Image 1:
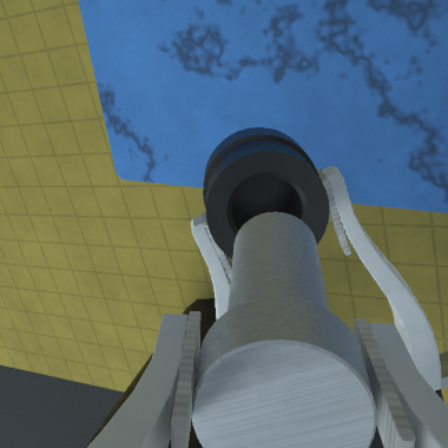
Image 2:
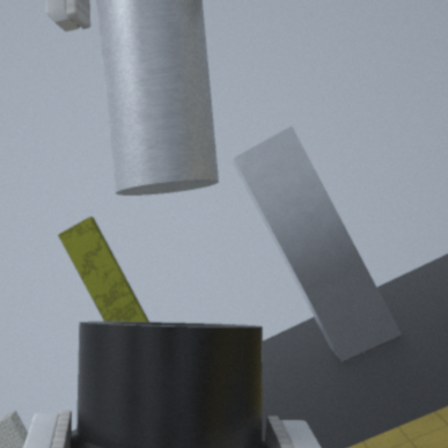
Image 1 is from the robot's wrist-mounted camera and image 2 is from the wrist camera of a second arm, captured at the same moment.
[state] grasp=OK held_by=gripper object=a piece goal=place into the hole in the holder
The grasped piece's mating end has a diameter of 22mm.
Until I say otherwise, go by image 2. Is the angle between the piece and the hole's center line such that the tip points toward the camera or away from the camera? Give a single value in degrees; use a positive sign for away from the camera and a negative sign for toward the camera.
6
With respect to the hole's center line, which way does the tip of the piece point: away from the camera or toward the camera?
away
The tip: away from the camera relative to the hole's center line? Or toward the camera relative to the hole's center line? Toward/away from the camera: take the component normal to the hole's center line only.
toward
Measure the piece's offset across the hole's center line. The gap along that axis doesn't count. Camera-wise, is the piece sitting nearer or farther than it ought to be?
nearer
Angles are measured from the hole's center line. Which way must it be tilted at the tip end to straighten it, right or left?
left
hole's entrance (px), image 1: (267, 211)
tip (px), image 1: (275, 249)
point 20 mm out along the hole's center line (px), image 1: (273, 231)
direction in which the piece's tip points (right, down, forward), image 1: [0.12, -0.32, 0.94]
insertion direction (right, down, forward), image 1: [0.05, -0.20, 0.98]
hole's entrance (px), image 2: (169, 324)
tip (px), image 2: (166, 188)
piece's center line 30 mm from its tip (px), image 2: (153, 46)
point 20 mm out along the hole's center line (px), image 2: (170, 231)
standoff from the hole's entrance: 0.029 m
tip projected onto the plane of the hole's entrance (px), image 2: (164, 324)
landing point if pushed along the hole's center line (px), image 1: (266, 218)
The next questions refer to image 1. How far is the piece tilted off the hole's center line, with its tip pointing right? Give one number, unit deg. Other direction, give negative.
6
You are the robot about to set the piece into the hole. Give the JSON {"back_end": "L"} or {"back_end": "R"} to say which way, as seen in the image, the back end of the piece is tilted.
{"back_end": "L"}
